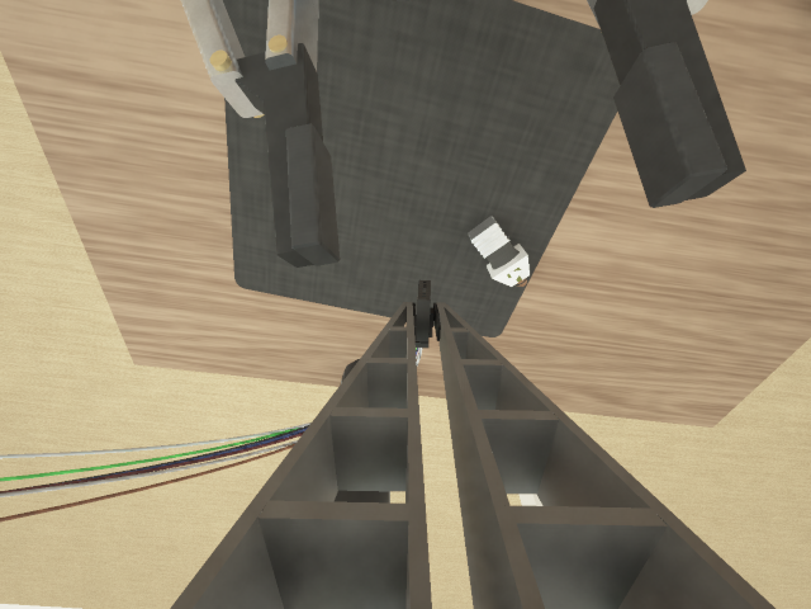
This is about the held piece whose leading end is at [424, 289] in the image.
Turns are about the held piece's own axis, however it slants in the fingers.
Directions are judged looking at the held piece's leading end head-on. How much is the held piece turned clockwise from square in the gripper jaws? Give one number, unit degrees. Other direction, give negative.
+4
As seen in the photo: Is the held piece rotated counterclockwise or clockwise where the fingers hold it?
Clockwise
